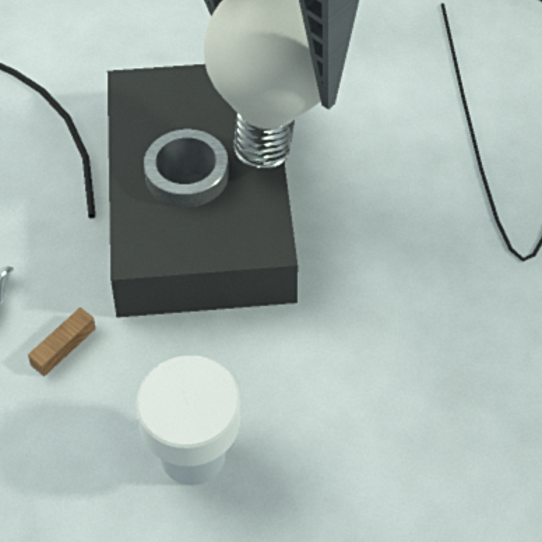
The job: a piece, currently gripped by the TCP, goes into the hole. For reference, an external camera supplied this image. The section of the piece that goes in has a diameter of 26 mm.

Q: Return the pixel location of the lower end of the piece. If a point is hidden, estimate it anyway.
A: (261, 149)
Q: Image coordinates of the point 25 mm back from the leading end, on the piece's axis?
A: (266, 109)
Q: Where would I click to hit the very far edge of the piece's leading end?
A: (260, 130)
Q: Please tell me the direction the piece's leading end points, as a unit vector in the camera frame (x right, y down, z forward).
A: [-0.09, 0.73, 0.68]
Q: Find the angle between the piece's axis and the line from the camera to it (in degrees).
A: 45
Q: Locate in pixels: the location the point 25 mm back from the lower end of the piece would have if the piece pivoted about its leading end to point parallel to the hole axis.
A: (261, 112)
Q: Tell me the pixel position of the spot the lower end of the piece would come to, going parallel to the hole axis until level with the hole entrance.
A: (261, 151)
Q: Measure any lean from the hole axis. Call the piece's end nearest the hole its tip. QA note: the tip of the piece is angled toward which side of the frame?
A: Left
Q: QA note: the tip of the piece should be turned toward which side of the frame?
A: Right
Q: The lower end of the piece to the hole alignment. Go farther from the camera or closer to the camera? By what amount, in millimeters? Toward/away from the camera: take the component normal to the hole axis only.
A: 3 mm closer
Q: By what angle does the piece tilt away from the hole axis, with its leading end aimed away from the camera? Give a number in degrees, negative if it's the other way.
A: -4
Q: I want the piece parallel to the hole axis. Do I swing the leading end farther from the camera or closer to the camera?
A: farther
